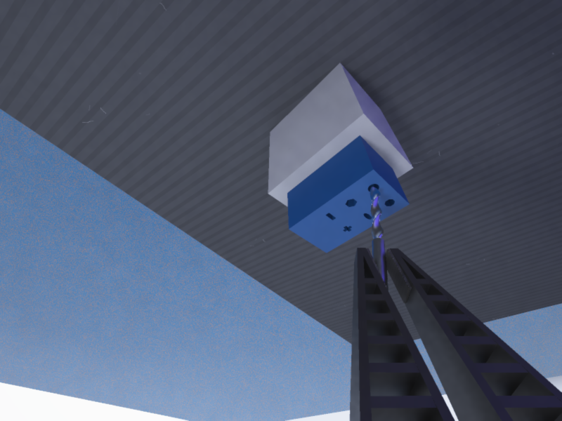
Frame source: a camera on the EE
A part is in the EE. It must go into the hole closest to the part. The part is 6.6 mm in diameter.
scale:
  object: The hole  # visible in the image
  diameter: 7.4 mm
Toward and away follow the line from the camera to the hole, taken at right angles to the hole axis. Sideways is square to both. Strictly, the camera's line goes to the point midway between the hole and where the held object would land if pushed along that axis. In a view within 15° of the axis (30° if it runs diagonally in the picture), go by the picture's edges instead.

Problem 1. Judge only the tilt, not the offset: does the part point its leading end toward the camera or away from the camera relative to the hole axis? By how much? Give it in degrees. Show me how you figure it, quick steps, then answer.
Leading end at (375, 189)
50 mm back along its center line: (378, 248)
If it were straight, that would be at (397, 250)
The difference has a component of 5.7 px toward the camera
At about 1.11 px/mm, that's 5.7 / 1.11 = 5.1 mm
Its tail end leans asin(5.1 / 50) = 6° that way, so its leading end points away from the camera
Answer: Away, 6°
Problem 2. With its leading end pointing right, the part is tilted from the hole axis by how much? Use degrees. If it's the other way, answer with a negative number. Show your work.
Leading end at (375, 189)
50 mm back along its center line: (378, 248)
If it were straight, that would be at (397, 250)
The difference has a component of 17.0 px left
At about 1.96 px/mm, that's 17.0 / 1.96 = 8.7 mm
Its tail end leans asin(8.7 / 50) = 10° that way, so its leading end points right
Answer: +10
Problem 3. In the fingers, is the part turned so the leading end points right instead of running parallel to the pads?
Yes
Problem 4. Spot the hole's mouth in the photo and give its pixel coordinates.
(373, 188)
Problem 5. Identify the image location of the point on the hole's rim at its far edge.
(374, 191)
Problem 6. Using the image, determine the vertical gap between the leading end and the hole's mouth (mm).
2.7 mm
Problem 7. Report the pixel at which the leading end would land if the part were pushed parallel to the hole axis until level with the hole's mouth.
(374, 187)
